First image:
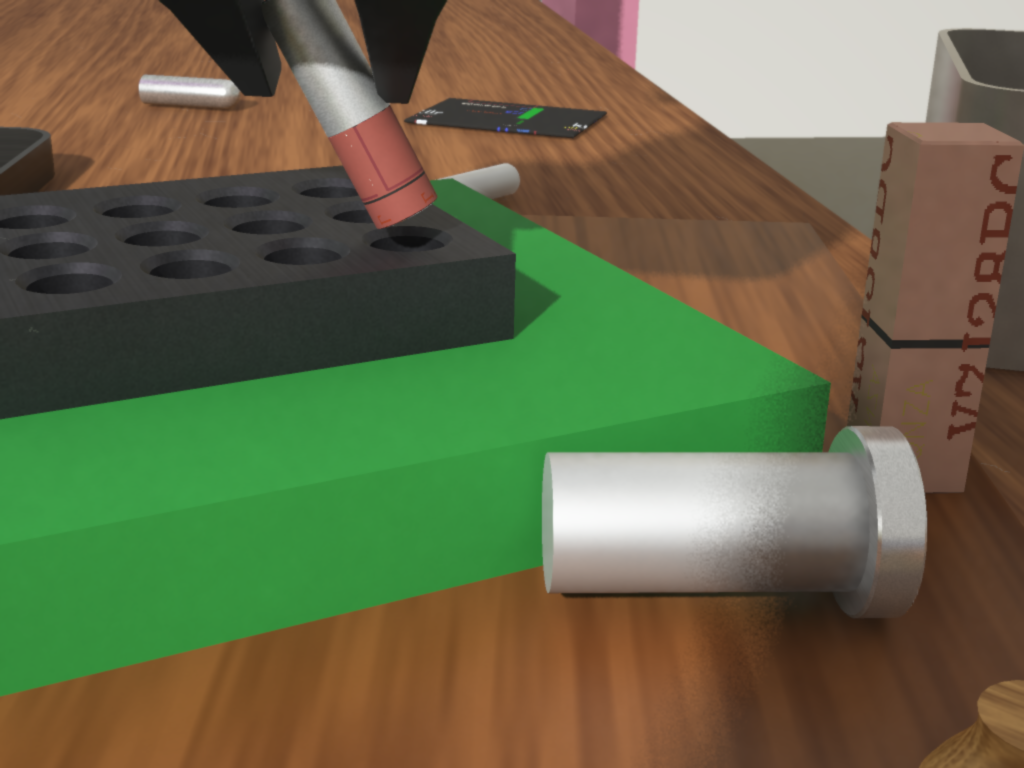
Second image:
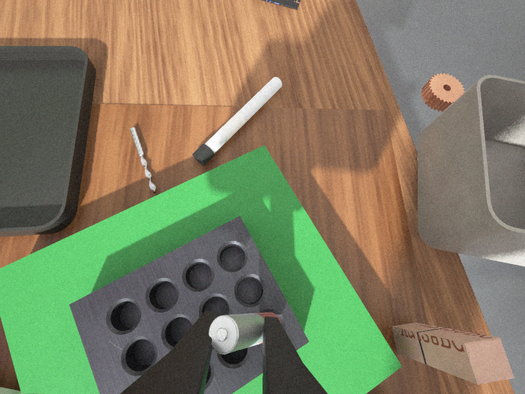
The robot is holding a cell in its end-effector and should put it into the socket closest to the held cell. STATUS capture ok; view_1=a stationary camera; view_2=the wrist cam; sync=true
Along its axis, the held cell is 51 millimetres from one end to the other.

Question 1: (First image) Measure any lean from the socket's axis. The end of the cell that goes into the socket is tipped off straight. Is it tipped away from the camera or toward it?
toward
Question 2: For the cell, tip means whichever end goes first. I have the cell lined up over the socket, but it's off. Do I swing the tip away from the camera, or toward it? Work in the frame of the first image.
Away from the camera.
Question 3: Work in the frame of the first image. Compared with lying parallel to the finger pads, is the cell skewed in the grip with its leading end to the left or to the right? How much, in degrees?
28° right
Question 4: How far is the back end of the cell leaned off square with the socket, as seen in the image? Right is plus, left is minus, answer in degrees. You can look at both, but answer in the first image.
-28°
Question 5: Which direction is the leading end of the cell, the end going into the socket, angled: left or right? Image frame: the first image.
right
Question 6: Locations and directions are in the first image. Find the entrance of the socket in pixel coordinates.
(407,238)
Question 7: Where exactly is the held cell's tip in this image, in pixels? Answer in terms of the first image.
(407,213)
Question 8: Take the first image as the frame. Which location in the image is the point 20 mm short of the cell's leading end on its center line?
(361,126)
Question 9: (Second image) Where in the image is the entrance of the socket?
(269,326)
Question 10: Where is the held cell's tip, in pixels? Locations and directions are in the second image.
(270,325)
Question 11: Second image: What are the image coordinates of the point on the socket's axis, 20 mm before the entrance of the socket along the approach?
(272,331)
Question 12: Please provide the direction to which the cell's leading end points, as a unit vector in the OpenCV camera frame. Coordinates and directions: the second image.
[0.41, 0.33, 0.85]
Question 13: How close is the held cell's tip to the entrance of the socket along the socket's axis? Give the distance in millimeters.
5 mm
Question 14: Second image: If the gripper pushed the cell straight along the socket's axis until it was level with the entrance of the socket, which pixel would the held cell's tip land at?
(269,324)
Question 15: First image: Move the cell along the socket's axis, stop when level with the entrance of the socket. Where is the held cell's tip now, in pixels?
(408,237)
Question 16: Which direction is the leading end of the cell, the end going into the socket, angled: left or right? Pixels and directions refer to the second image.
right
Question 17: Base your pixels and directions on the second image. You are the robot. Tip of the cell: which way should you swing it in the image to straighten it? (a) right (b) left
b
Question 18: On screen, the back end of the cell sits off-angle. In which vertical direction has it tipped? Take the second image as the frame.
Up
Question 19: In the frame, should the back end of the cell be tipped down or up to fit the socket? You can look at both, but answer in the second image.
down
